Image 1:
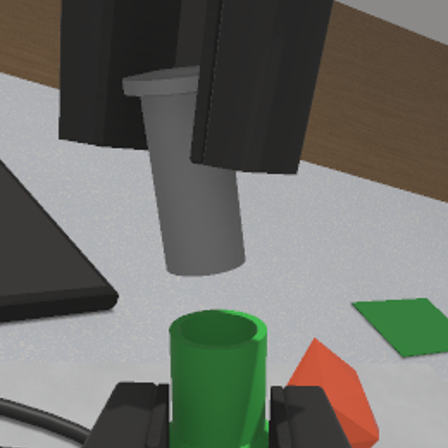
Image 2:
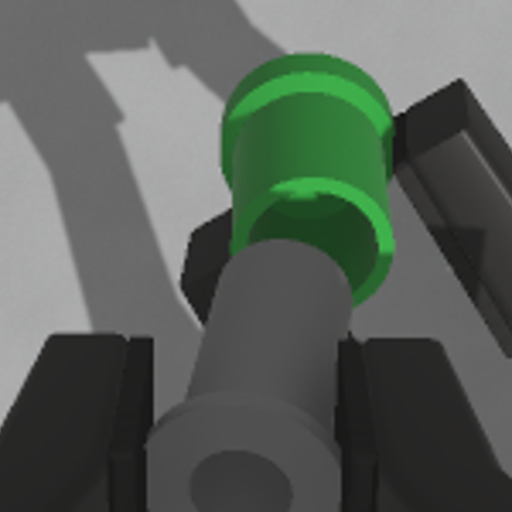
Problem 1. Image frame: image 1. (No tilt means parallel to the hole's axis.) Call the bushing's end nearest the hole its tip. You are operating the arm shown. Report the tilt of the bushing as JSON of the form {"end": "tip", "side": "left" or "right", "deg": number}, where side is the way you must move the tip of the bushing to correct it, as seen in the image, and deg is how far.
{"end": "tip", "side": "left", "deg": 6.5}

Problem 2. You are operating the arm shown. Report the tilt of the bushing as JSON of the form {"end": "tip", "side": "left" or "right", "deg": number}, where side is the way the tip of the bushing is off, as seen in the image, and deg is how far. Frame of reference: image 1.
{"end": "tip", "side": "right", "deg": 6.5}

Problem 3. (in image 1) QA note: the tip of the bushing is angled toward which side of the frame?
Right

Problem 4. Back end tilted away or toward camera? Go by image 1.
away

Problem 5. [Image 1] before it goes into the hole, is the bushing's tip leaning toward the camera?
yes

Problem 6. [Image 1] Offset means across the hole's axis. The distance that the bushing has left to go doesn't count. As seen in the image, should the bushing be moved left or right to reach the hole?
Right

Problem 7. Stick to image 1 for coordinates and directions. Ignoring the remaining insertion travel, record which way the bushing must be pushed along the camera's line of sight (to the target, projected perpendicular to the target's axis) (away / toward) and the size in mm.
Toward, 2.3 mm

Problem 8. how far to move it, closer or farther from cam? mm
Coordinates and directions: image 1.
closer, 2.3 mm
